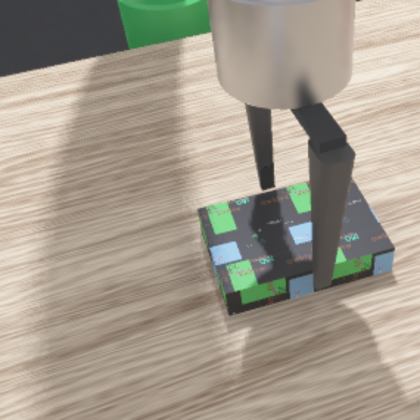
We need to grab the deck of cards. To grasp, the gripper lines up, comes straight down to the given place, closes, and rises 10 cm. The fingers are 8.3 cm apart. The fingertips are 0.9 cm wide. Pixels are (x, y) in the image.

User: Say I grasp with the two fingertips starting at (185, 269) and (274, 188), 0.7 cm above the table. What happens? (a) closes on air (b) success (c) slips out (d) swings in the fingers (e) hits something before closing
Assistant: c
